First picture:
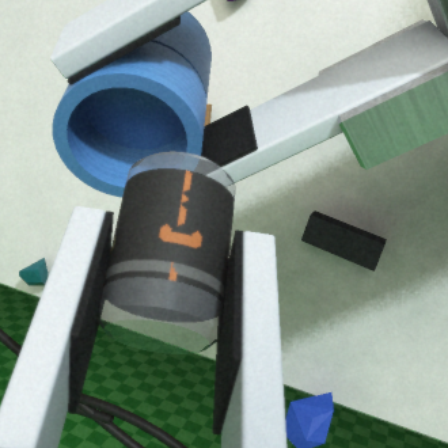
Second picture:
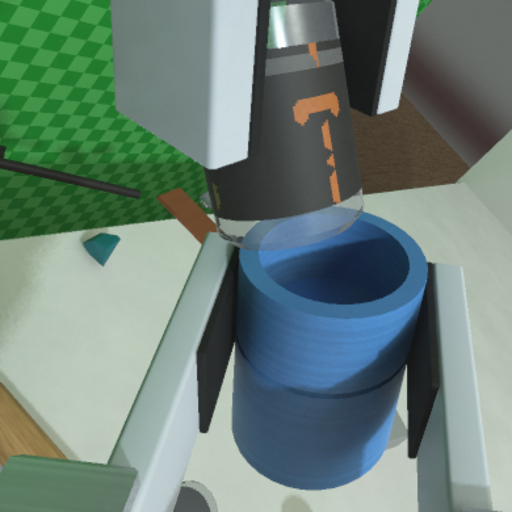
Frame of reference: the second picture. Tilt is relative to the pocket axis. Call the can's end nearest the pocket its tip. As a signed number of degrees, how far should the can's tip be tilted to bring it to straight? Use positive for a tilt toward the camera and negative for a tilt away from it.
-14°

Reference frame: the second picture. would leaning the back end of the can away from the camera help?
no

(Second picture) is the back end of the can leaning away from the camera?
yes

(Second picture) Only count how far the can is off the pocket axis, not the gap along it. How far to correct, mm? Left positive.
-8 mm

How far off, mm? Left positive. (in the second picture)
8 mm

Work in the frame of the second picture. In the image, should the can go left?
No

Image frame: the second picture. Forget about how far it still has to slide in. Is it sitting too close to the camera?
Yes

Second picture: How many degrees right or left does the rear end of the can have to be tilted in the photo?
16° right.
